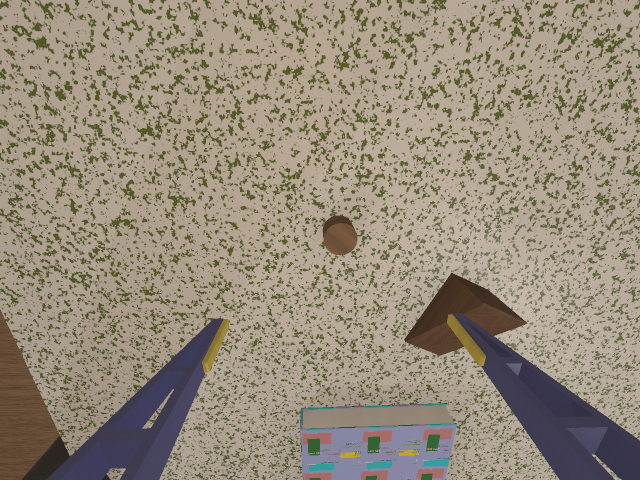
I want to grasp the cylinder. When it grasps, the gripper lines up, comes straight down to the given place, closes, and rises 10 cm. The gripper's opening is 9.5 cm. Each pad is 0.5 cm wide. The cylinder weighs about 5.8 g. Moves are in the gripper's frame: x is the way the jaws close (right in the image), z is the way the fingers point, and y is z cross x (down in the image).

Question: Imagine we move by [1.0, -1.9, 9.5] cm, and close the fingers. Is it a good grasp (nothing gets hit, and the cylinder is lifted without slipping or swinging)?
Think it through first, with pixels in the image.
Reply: Open fingertips: [277, 220] and [405, 218]
Their height above the table: 0.9 cm
Way in: clear.
The fingers overlap it by 1.3 cm from their tips.
They only catch its edge, so the first finger pushes it aside.
Answer: No

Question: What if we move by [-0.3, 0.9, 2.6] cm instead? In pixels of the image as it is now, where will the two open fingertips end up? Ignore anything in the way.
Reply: [239, 306] and [417, 303]

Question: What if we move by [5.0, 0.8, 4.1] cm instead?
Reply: [336, 288] and [496, 285]

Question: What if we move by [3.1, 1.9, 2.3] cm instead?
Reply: [304, 323] and [479, 320]
